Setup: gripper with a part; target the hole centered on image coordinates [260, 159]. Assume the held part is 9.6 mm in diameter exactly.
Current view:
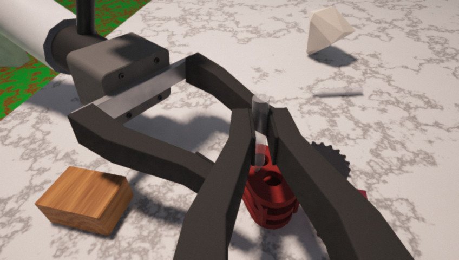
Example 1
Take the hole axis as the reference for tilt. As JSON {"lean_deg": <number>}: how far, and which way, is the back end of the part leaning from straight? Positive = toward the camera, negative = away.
{"lean_deg": -2}
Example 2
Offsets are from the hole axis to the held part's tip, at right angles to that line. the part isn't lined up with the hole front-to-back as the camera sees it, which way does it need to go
back, away from the camera
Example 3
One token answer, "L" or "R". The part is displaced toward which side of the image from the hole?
L
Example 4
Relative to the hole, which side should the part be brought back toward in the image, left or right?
Right
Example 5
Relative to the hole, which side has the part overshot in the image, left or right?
Left
